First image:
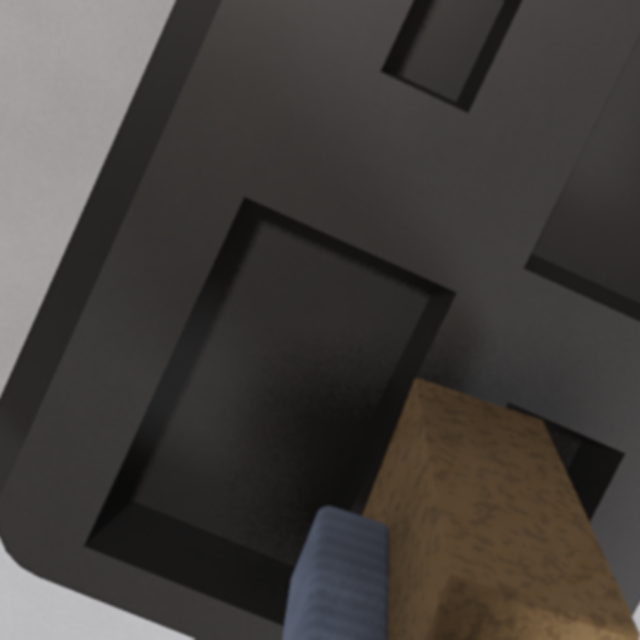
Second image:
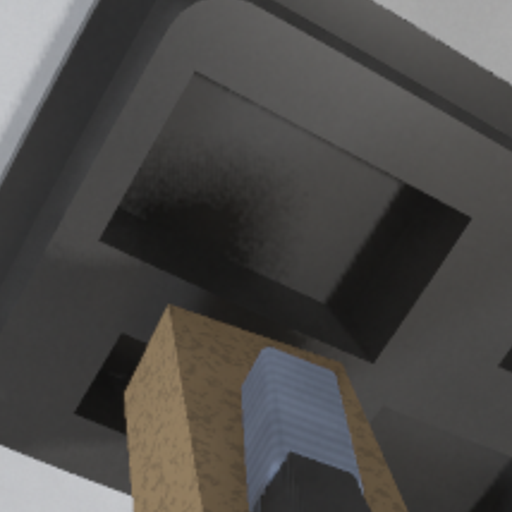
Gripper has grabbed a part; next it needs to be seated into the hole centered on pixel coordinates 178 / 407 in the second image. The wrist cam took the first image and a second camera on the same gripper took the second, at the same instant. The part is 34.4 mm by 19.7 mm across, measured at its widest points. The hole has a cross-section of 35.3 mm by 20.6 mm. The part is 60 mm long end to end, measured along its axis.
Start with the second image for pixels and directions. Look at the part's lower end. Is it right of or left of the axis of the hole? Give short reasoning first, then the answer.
Tip at (233, 377), hole at (178, 407)
Gap along the axis ≈ 10.0 mm
Pushed straight in, it lands at (226, 349)
Its miss has a component of 59.0 px right
Scale that way ≈ 5.23 px/mm
Offset = 59.0 / 5.23 = 11.3 mm
=> right
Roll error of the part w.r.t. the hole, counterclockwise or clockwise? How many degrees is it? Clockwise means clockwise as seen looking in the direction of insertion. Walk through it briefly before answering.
Across its tip, its midline runs from (148, 349) to (314, 403)
Matched to the hole, that would run from (151, 342) to (311, 409)
So it's rolled about 5° counterclockwise
=> 5 degrees counterclockwise
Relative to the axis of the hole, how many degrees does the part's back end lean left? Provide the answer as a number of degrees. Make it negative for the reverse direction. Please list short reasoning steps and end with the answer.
Tip at (233, 377)
10 mm back along its center line: (241, 408)
If it were straight, that would be at (241, 408)
The difference has a component of 0.0 px left
At about 5.84 px/mm, that's 0.0 / 5.84 = 0.0 mm
Its back end leans asin(0.0 / 10) = 0° that way
=> 0
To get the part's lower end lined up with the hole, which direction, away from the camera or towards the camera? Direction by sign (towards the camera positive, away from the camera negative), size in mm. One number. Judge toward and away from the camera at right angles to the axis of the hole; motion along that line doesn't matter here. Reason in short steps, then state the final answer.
The second image: tip at (233, 377), hole at (178, 407)
The first image: tip at (437, 504), hole at (517, 525)
Let g be the gap along the axis, d the offset away from the second image's camera, and s the offset to the right in the second image
s ≈ 11.3 mm
In the second image it looks -3.9 mm out along the axis: 0.57 g + 0.82 d - 0.04 s = -3.9
In the first image it looks -10.3 mm across the axis (right is positive): 1.0 d + 0.07 s = -10.3
Solving: g = 9.9 mm, d = -11.1 mm
=> -11.1
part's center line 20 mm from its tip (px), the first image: (448, 569)
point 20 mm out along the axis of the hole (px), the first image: (537, 588)
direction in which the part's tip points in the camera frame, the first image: [-0.07, -0.16, 0.98]
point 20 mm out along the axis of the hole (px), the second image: (188, 470)
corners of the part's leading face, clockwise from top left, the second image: (169, 305), (338, 363), (292, 441), (127, 390)
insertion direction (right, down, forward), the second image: [-0.14, -0.32, 0.94]
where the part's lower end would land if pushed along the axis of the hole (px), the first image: (432, 477)
